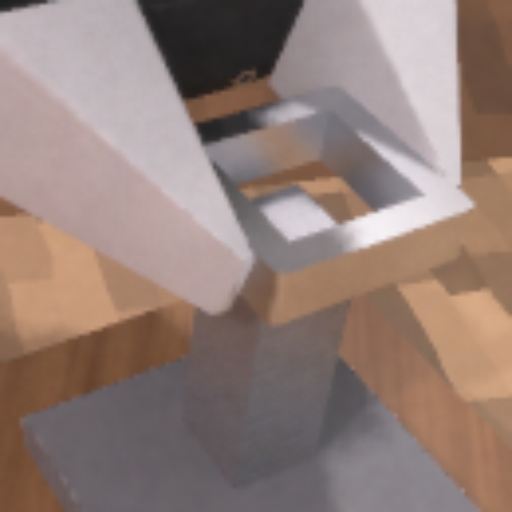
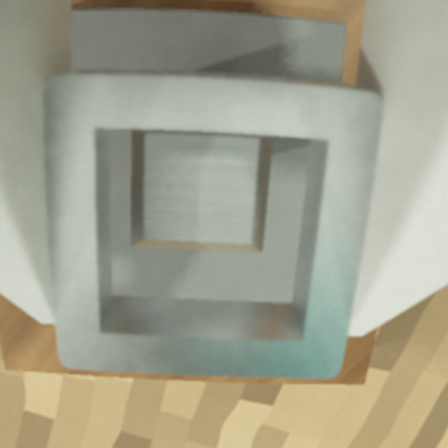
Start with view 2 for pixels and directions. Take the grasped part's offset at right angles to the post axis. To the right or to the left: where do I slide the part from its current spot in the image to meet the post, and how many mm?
To the left, 1 mm

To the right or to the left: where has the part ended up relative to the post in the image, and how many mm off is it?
To the right, 1 mm

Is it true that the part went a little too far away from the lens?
Yes
